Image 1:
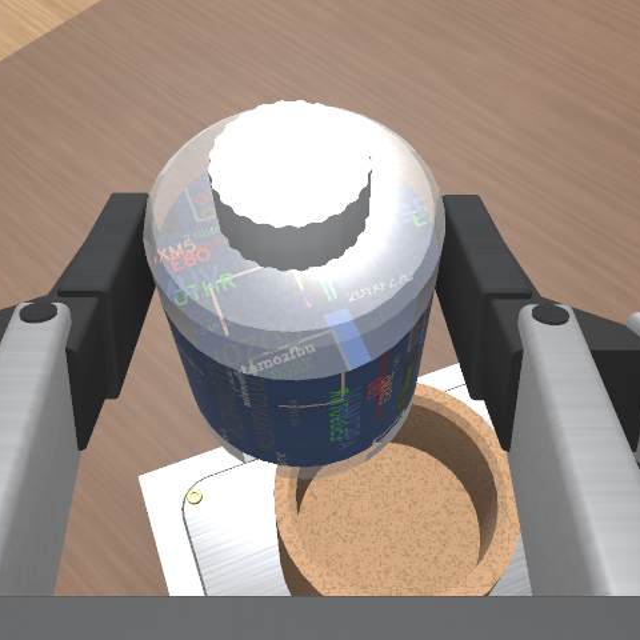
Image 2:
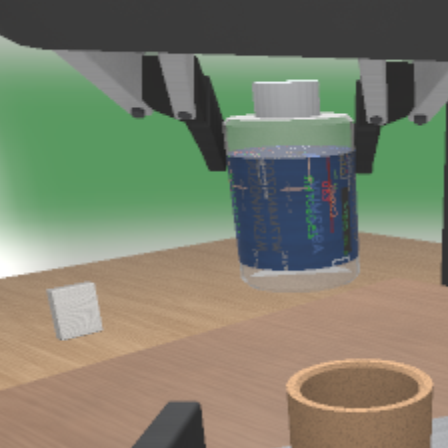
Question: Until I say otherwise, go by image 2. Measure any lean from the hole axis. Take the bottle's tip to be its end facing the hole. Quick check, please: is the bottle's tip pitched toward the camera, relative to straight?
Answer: No
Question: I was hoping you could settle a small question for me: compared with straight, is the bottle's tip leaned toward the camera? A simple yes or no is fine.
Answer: No
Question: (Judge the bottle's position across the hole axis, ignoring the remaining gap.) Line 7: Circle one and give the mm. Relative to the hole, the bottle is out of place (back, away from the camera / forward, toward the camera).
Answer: Back, away from the camera, 11.9 mm
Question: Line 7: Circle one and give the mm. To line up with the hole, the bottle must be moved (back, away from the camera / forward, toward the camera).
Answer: Forward, toward the camera, 11.9 mm
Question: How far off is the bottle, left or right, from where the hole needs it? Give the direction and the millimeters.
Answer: 23.8 mm left
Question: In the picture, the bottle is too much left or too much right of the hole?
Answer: Too much left
